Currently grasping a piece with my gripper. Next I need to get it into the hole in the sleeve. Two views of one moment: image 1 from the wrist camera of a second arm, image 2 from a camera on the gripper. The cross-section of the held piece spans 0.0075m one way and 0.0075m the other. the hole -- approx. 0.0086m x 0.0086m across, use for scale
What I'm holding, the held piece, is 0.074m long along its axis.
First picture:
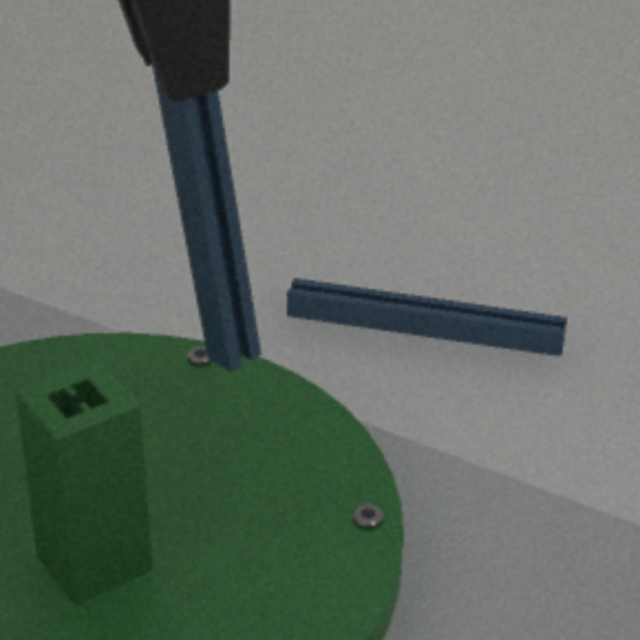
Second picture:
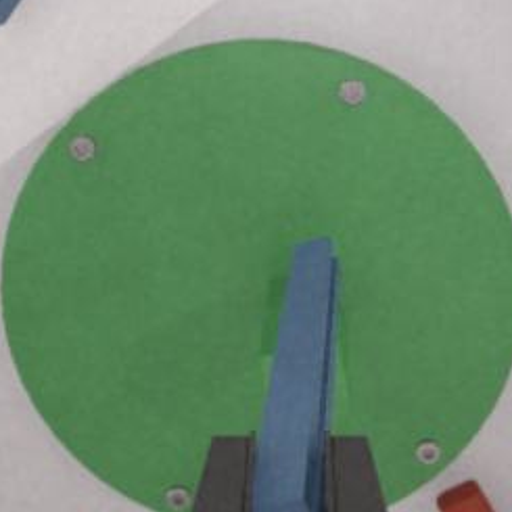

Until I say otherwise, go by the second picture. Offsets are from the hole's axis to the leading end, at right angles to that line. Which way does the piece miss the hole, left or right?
right

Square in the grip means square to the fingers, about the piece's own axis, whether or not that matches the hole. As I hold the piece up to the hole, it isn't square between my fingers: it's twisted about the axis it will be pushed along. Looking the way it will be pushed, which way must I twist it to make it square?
Clockwise

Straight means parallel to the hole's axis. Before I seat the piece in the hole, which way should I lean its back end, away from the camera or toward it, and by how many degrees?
Toward the camera, by 6 degrees.

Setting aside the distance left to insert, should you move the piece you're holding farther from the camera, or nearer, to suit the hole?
Farther

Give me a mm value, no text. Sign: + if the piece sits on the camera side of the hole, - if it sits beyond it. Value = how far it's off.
30.4

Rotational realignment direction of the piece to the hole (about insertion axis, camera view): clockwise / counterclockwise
clockwise

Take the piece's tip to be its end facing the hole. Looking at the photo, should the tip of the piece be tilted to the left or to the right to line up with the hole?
To the left.

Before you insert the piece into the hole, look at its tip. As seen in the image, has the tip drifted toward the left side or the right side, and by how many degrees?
The right side, 3 degrees

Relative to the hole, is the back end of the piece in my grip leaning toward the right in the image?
No
